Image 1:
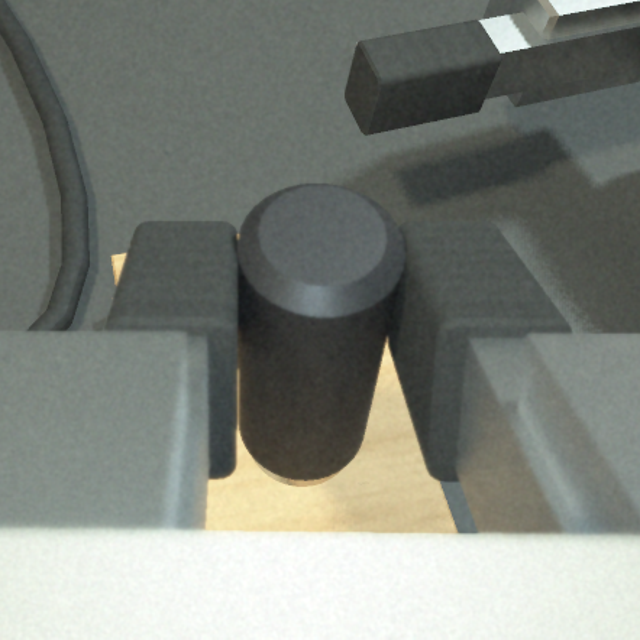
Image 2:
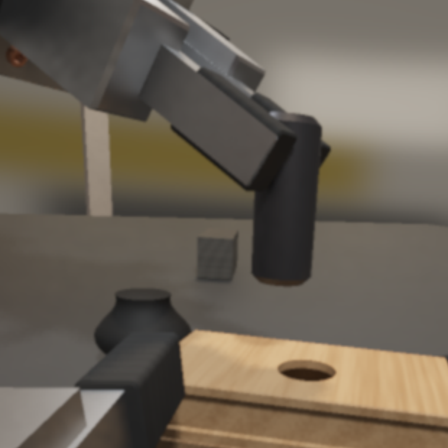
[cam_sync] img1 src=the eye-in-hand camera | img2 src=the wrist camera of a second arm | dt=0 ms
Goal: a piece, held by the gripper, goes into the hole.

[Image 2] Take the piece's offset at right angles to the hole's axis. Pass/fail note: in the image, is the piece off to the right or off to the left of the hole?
Off to the left
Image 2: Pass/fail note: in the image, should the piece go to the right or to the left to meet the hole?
To the right
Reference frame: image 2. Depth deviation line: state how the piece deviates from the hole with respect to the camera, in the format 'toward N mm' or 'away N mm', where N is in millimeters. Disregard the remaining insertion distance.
away 4.6 mm
